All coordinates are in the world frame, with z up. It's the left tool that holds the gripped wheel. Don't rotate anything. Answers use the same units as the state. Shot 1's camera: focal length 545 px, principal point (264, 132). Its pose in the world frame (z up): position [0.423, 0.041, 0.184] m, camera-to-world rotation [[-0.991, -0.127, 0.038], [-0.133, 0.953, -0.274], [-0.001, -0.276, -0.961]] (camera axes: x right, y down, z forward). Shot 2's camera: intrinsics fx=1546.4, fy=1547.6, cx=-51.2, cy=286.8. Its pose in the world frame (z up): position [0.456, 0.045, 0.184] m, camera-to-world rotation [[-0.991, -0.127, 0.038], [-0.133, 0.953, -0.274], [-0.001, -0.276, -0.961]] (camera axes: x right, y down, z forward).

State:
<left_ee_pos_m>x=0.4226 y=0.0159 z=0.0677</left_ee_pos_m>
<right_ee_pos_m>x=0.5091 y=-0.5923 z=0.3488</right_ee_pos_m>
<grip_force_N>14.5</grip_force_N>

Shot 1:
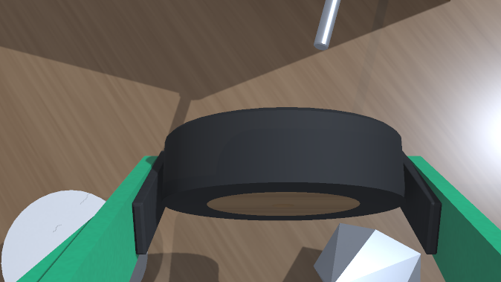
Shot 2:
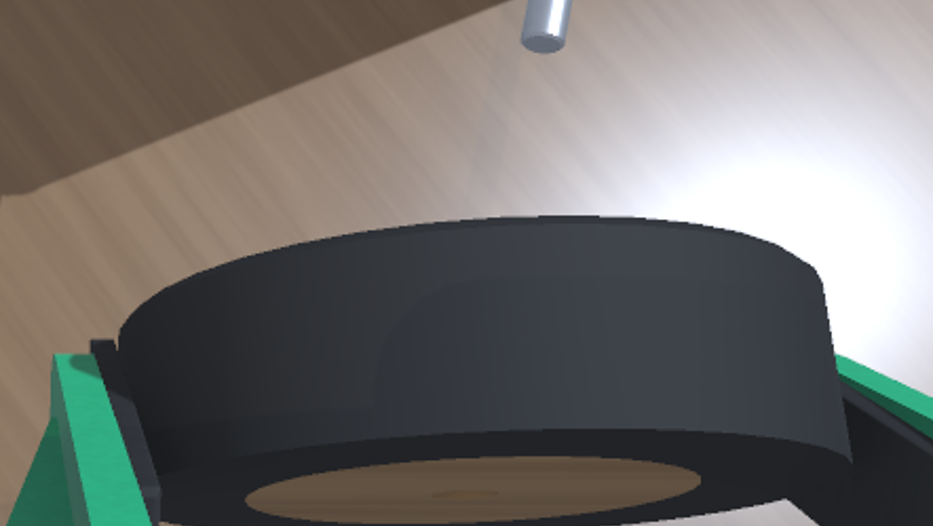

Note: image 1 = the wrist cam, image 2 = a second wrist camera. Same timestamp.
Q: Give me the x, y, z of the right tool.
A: x=0.5091 y=-0.5923 z=0.3488
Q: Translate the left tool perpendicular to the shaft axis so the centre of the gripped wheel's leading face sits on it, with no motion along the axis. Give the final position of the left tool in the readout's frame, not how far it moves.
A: x=0.4201 y=0.0162 z=0.0699
